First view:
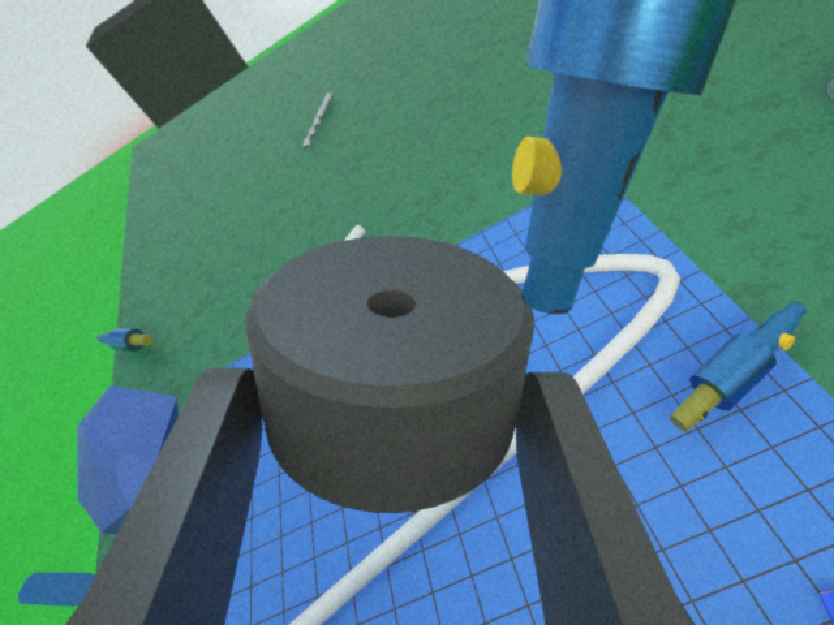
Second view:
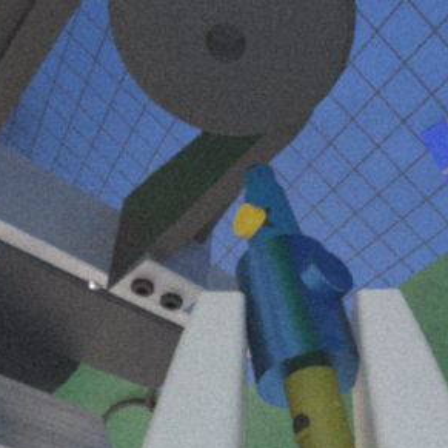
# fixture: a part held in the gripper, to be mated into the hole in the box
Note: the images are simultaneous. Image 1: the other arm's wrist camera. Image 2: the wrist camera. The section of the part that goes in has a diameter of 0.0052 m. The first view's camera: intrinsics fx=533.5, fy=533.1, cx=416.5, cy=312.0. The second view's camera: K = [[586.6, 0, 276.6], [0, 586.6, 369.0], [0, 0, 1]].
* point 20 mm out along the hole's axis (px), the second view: (220, 131)
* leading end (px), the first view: (546, 302)
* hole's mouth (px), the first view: (391, 303)
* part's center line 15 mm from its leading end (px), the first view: (589, 152)

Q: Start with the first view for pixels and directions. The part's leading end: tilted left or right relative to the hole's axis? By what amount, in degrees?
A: 6° left

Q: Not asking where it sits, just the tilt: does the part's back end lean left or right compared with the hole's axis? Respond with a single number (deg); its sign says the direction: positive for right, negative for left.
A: 6

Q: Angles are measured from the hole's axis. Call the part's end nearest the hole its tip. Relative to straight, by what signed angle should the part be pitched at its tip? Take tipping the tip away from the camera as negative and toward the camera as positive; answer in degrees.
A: -8°

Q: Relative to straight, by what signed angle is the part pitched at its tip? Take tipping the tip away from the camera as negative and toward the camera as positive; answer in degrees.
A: +8°

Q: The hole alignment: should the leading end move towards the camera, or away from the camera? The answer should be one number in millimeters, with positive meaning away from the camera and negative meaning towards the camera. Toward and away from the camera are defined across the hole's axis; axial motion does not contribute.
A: 8
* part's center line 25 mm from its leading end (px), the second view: (287, 289)
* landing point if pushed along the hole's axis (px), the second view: (259, 147)
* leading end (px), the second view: (259, 175)
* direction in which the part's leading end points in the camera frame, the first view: [-0.14, 0.88, 0.46]
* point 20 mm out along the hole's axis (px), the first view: (392, 139)
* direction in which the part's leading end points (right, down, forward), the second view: [-0.18, -0.83, 0.52]
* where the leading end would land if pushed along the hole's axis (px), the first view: (535, 356)
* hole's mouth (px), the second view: (225, 44)

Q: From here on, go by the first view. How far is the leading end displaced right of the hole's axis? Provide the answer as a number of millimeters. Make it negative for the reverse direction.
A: 17

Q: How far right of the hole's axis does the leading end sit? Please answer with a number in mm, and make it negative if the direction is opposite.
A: 17
